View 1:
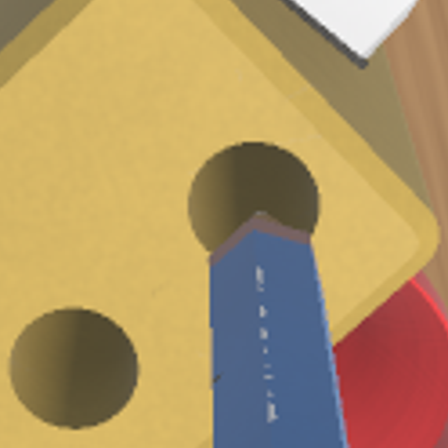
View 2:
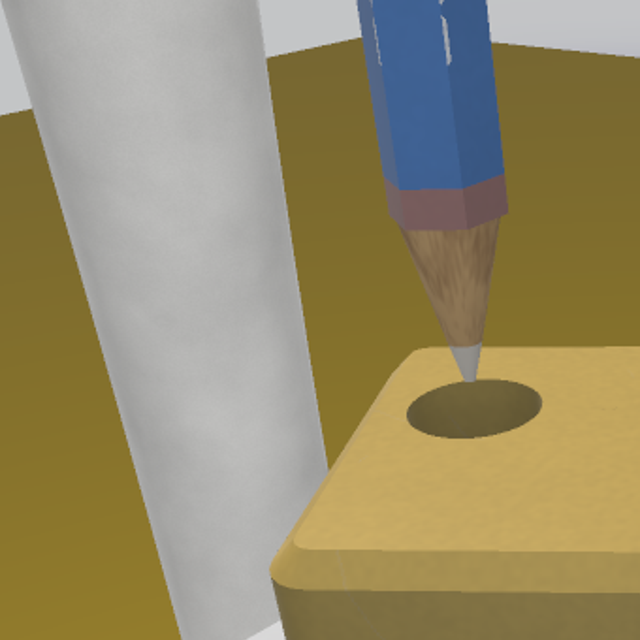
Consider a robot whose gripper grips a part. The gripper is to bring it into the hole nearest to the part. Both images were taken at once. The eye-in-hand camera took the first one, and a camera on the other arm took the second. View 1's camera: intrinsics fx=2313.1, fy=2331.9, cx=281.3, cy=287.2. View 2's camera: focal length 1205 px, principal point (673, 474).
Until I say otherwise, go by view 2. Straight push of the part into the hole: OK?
Yes. It's lined up and straight, so guide it straight in.
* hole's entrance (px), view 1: (253, 205)
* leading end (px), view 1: (260, 216)
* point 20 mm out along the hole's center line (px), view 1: (260, 300)
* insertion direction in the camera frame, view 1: [-0.03, -0.34, 0.94]
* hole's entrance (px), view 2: (474, 407)
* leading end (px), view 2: (470, 380)
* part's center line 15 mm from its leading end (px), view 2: (443, 172)
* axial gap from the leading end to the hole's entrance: 2.0 mm
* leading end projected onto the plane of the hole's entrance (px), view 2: (473, 405)
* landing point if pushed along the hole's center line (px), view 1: (259, 208)
